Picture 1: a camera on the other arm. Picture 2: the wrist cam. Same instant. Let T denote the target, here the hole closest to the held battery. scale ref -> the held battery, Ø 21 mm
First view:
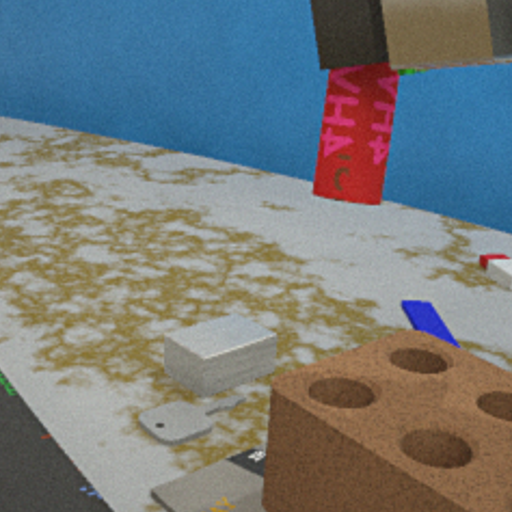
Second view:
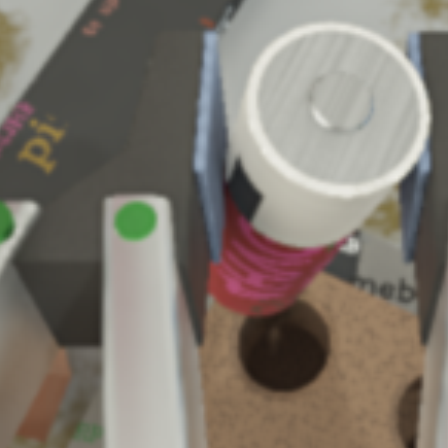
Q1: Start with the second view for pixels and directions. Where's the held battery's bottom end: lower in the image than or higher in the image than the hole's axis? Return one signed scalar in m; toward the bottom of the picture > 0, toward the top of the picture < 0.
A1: -0.005
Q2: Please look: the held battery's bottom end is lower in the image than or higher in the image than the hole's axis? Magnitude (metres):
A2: Higher, 0.005 m
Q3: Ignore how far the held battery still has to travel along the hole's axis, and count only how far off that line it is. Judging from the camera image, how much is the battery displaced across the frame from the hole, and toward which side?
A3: 3 mm toward the left
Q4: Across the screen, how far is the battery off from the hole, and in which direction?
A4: 3 mm to the left
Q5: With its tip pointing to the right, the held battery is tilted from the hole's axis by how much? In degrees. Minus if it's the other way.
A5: -11
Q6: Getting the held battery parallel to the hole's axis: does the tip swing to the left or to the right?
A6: Right
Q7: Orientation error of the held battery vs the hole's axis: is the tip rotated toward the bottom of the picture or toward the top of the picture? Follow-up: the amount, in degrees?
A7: 0°
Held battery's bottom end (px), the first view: (346, 200)
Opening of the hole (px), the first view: (342, 388)
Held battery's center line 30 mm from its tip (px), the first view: (360, 101)
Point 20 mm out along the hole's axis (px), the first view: (349, 334)
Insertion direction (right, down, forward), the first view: [-0.05, 0.91, 0.41]
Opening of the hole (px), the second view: (283, 342)
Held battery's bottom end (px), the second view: (255, 256)
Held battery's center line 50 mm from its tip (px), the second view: (307, 163)
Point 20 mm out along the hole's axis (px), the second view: (281, 327)
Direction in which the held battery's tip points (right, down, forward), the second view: [-0.19, 0.42, 0.89]
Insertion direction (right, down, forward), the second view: [0.00, 0.43, 0.90]
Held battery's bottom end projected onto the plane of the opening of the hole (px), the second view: (269, 322)
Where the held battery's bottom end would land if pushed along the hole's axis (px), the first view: (325, 389)
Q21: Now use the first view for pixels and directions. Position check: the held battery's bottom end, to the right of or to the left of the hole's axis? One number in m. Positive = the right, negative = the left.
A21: -0.005
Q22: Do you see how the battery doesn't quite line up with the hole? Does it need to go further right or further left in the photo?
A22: It needs to go further right.
